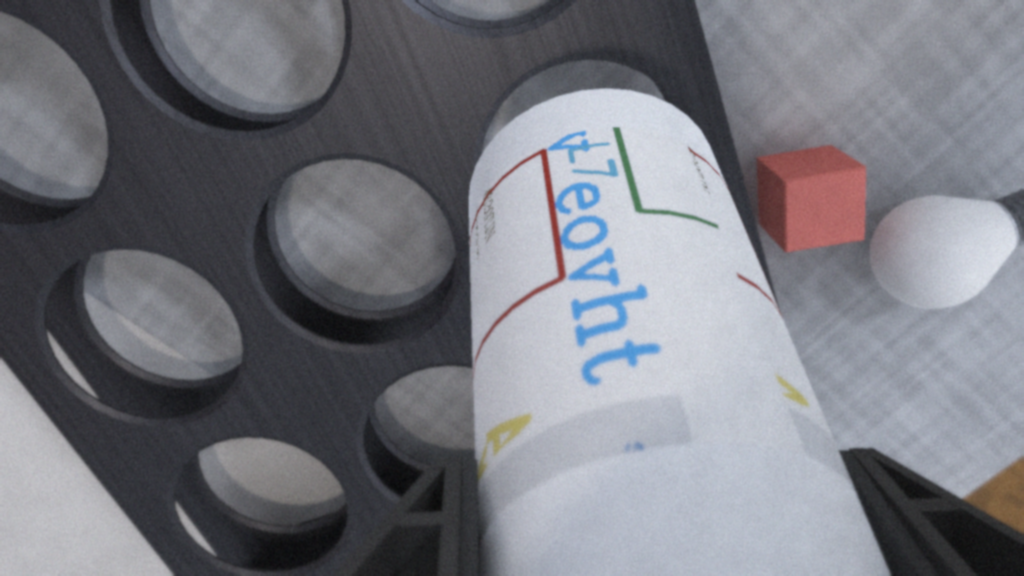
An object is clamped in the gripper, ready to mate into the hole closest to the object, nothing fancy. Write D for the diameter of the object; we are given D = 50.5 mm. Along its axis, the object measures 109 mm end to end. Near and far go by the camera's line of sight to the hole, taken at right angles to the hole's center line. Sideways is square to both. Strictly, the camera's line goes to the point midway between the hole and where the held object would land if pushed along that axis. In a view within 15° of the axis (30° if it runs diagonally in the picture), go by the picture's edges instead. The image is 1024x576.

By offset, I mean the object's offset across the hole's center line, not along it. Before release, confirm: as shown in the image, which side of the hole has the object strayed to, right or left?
Left
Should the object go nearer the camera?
No
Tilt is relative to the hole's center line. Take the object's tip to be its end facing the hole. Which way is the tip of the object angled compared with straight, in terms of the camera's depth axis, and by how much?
Toward the camera, 20°
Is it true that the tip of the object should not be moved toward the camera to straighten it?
Yes
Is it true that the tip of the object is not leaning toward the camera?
No
